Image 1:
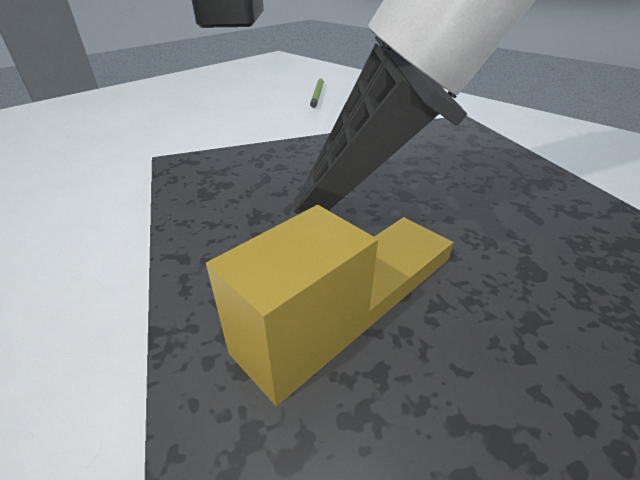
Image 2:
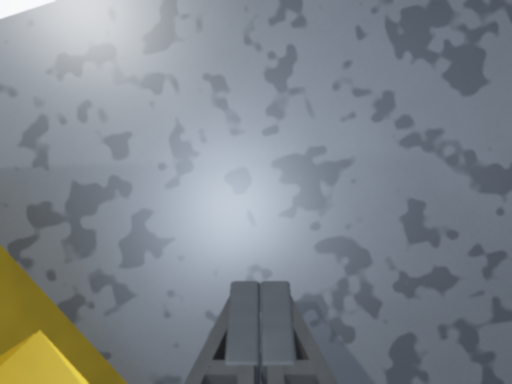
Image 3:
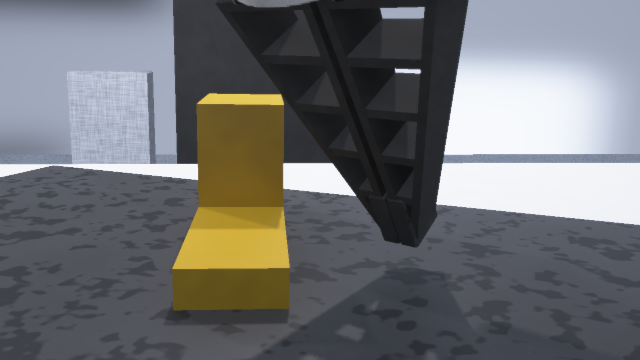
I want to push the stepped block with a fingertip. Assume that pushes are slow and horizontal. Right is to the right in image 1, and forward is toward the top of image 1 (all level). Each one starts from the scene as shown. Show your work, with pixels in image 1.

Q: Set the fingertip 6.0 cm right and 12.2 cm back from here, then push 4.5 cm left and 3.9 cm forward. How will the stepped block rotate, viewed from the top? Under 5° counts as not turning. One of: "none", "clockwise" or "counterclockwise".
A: Center of mass: [323, 290]
Path: [446, 383] to [331, 309]
The line of the push goes through the center of mass.
That leaves almost no lever to turn it.
Answer: none

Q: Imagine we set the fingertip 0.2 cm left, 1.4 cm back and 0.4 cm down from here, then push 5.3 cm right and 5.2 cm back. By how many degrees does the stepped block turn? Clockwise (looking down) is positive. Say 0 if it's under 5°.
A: Center of mass: [323, 290]
Path: [301, 230] to [399, 290]
Looking along the push, its line passes 3.7 cm left of the center of mass.
Pushing on the left turns it clockwise.
Answer: 39

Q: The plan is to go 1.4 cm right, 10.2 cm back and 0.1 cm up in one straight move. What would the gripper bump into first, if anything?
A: Path of the gripper's tip: [305, 211] to [330, 339]
Height above the table: 1.4 cm to 1.5 cm
After 4.5 cm, a finger hits the stepped block at [331, 265].
Answer: The stepped block

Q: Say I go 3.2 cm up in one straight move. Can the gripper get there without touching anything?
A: Path of the gripper's tip: [305, 211] to [304, 168]
Height above the table: 1.4 cm to 4.6 cm
Nothing is in the way.
Answer: Yes.
